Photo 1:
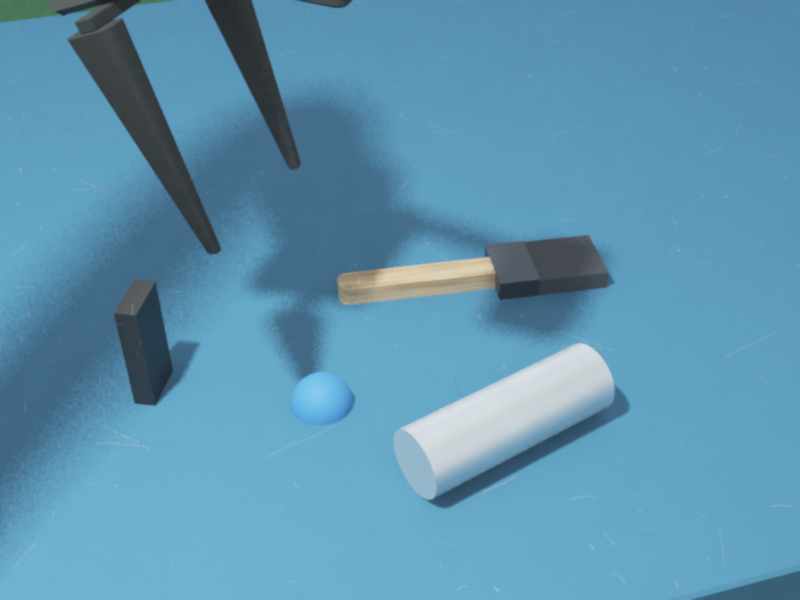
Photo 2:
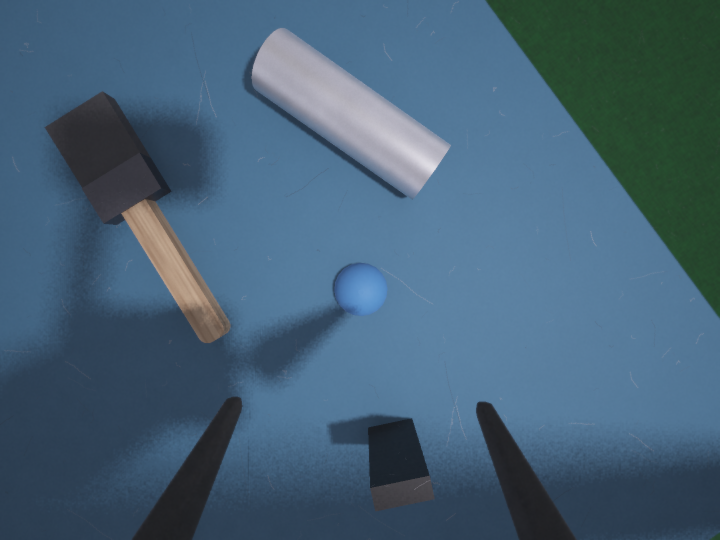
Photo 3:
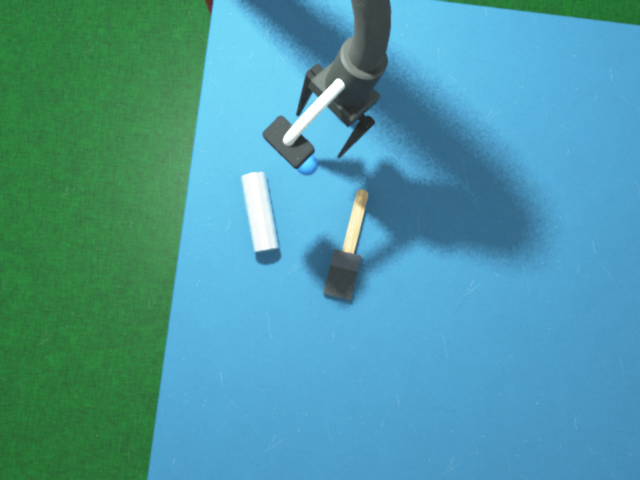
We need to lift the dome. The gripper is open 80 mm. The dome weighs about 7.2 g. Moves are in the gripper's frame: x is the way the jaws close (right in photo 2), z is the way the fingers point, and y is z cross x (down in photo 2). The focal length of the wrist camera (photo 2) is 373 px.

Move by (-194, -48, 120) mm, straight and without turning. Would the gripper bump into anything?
No
